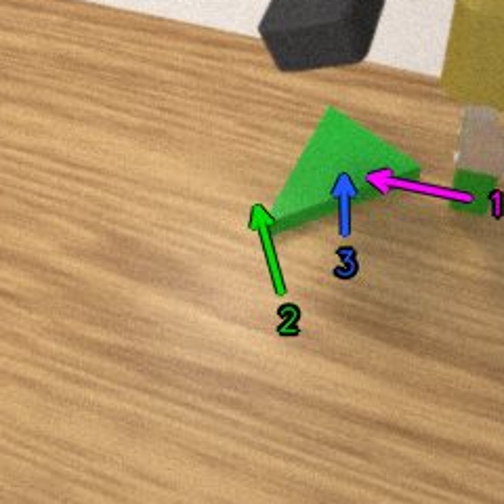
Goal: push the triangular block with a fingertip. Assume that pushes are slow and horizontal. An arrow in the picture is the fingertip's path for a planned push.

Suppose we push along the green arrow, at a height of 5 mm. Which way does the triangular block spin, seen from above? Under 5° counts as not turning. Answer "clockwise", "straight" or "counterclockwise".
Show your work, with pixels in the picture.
The push goes from (281, 292) to (257, 208).
In the picture, it goes mostly up.
The center of mass is at (339, 169).
The push's line passes left of the center of mass.
Pushing up, left of the center of mass, turns it clockwise.
Answer: clockwise
